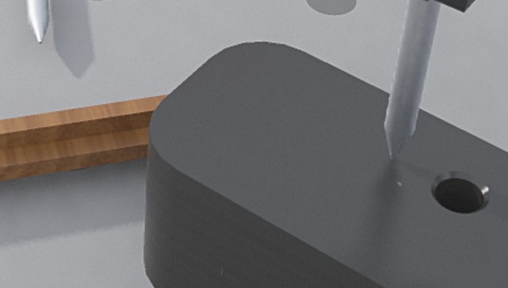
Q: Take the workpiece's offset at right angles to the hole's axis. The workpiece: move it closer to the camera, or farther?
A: Closer

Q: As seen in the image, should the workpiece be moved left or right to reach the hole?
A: Right
